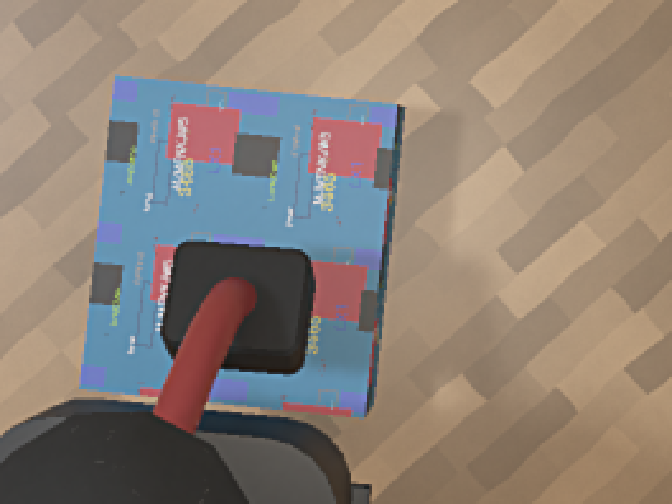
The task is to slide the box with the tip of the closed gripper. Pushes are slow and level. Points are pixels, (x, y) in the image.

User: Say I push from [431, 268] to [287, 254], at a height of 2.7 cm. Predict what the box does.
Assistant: It slides along with almost no turn.
